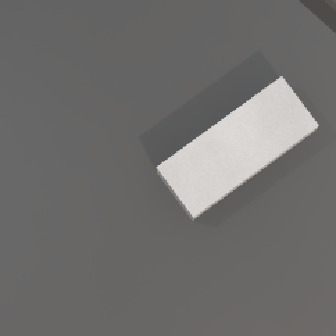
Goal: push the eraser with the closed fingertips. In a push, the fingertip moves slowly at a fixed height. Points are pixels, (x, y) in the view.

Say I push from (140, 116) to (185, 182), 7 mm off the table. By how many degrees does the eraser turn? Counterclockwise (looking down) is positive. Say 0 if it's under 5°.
27
